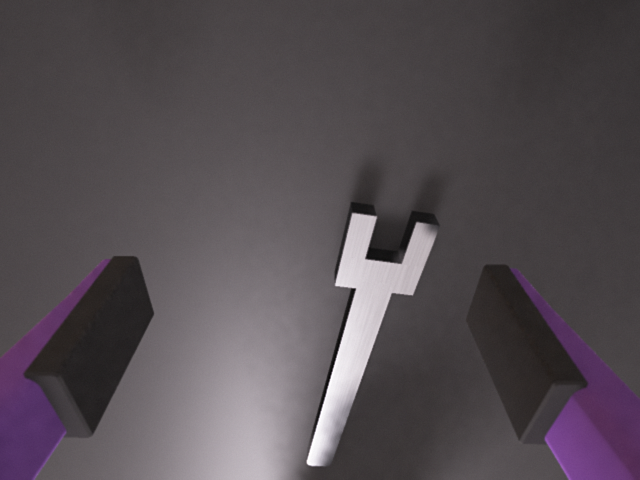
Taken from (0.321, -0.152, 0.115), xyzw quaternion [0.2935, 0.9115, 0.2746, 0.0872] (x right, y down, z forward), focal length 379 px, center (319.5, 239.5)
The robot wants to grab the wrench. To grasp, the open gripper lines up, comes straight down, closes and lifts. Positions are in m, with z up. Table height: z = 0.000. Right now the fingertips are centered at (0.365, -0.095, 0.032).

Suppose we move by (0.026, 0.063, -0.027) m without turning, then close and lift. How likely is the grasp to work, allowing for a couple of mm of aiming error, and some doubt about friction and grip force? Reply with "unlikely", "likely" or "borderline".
likely
